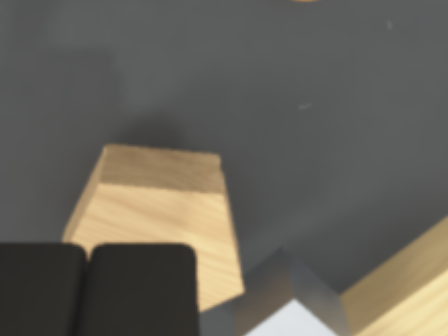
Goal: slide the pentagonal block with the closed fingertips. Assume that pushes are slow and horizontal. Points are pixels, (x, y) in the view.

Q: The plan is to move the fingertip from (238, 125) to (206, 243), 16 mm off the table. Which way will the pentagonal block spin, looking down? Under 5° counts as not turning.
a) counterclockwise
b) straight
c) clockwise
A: c
